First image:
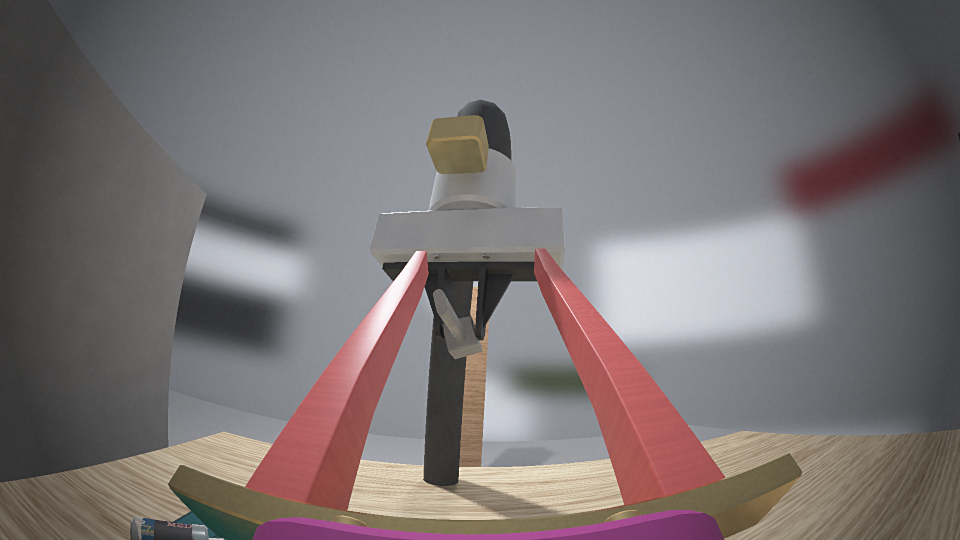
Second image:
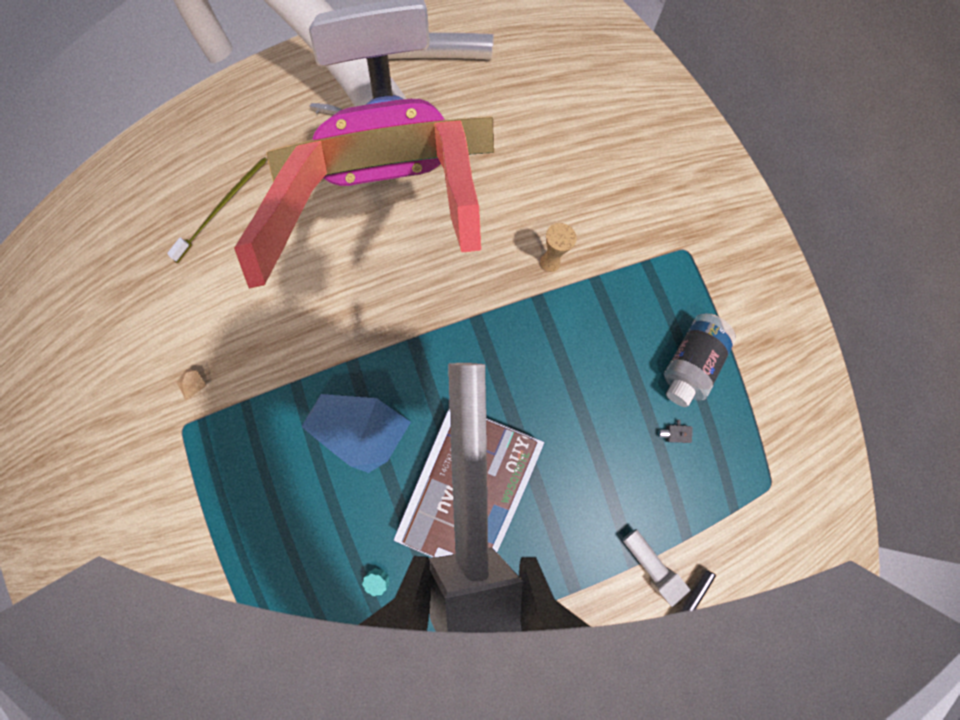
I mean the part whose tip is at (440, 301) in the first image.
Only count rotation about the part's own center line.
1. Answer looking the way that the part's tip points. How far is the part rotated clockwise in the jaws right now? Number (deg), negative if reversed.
20
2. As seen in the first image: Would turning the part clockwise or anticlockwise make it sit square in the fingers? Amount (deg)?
Clockwise, 20°
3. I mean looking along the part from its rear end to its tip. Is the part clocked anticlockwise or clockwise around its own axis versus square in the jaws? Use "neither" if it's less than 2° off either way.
Clockwise
